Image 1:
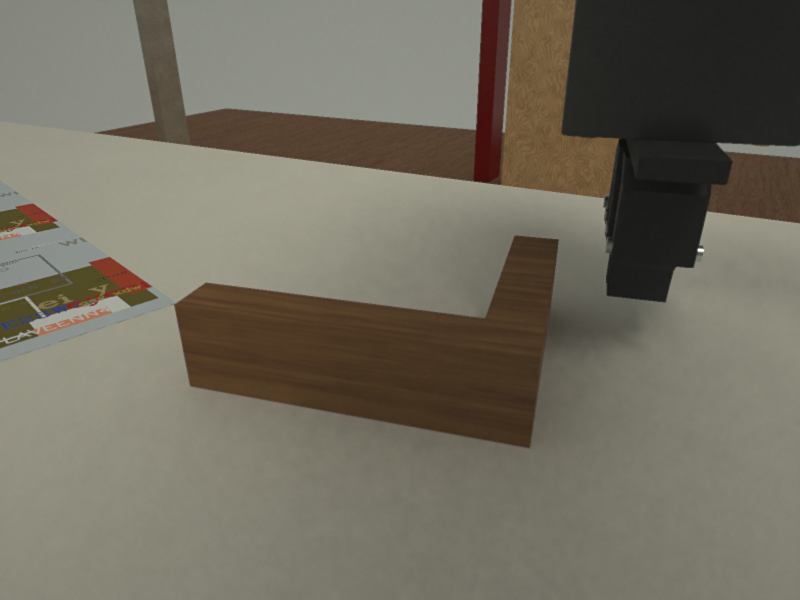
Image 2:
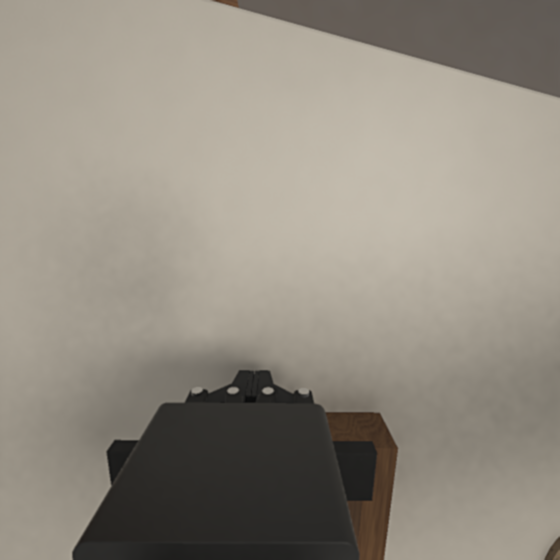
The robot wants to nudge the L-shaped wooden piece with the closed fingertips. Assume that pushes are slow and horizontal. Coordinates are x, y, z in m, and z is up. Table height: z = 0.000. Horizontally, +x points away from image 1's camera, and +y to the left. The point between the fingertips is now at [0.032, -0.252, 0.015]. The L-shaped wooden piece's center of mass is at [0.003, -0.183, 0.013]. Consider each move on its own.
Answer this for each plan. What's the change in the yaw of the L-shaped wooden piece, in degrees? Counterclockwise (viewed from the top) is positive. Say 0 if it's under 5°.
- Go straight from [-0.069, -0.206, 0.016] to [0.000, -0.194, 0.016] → 31
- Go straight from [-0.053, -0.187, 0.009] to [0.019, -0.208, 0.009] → 49
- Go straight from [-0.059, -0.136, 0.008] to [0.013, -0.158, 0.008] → -39
